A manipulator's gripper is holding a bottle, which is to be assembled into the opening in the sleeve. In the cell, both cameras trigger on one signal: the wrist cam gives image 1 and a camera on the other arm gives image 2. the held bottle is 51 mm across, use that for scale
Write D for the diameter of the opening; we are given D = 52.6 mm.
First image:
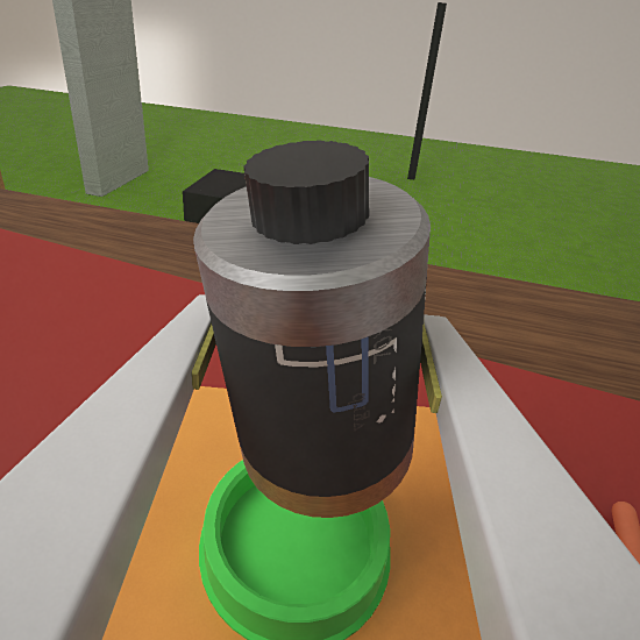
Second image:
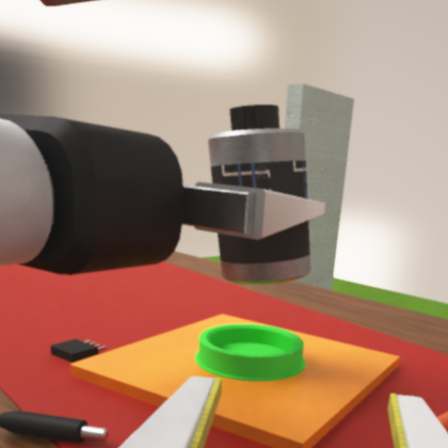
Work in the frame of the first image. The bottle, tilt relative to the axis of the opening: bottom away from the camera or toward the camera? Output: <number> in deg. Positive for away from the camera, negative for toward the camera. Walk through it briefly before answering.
If it were straight, the bottle would be seen about 41° from end-on
It's seen about 38° from end-on
Its top leans 41 - 38 = 3° toward the camera, so its bottom points away from the camera
Answer: 3

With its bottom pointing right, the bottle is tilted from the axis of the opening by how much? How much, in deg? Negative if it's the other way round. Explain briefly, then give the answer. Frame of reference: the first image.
Bottom at x=326, y=439
50 mm back along its center line: x=317, y=308
If it were straight, that would be at x=343, y=301
The difference has a component of 25.5 px left
At about 4.04 px/mm, that's 25.5 / 4.04 = 6.3 mm
Its top leans asin(6.3 / 50) = 7° that way, so its bottom points right
Answer: 7

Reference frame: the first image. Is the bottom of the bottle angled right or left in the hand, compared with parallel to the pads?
right

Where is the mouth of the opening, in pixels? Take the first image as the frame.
x=297, y=518

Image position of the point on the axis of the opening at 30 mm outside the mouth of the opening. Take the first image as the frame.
x=302, y=459

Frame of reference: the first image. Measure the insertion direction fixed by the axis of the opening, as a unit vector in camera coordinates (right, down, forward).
[-0.06, 0.86, 0.50]

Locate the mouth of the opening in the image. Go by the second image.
x=252, y=338

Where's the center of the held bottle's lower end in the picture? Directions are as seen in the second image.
x=266, y=275

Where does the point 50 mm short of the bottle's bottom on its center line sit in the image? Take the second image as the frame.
x=259, y=184

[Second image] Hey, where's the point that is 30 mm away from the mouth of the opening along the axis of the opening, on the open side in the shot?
x=255, y=289

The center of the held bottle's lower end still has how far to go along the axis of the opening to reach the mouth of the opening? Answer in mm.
39.5 mm

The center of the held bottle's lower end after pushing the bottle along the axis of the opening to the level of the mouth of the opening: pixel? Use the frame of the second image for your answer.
x=262, y=340

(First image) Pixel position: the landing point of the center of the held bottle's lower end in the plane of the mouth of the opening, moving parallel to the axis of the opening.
x=317, y=519

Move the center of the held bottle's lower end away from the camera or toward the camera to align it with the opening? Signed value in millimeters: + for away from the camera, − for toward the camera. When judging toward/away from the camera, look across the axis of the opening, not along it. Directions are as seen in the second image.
3.2

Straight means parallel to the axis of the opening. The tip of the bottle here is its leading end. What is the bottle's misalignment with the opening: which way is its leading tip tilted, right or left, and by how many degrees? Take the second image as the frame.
Right, 8 degrees
